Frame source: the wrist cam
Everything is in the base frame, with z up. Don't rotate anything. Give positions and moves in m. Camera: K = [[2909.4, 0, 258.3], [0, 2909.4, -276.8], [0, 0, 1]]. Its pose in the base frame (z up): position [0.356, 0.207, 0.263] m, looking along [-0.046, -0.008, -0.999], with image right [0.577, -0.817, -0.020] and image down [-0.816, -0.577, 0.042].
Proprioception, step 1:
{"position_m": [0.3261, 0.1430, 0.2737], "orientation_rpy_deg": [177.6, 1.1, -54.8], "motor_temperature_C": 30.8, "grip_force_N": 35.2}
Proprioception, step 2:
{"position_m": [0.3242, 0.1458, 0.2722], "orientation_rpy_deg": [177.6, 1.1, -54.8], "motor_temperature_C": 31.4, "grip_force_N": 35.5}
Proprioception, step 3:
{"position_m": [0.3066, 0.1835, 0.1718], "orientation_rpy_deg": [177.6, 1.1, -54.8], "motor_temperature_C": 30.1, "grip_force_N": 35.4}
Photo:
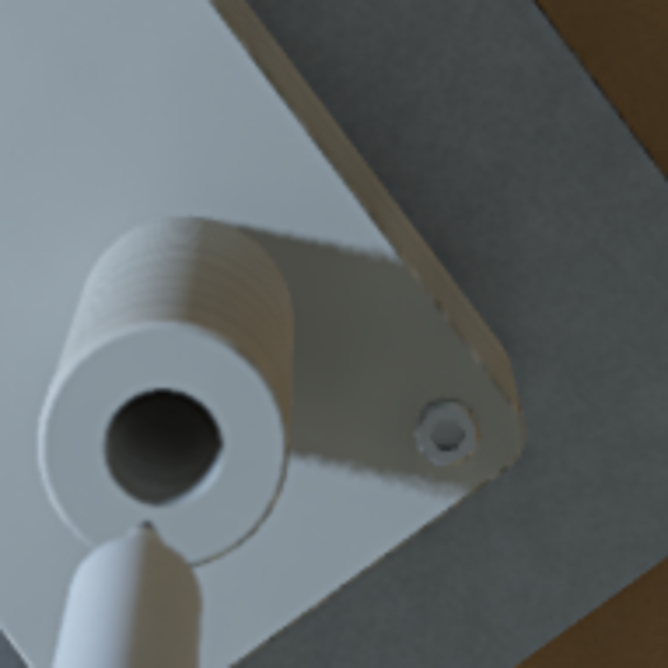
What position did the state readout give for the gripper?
[0.3066, 0.1835, 0.1718]

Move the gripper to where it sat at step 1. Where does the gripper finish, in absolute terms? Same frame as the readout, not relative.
[0.3261, 0.1430, 0.2737]
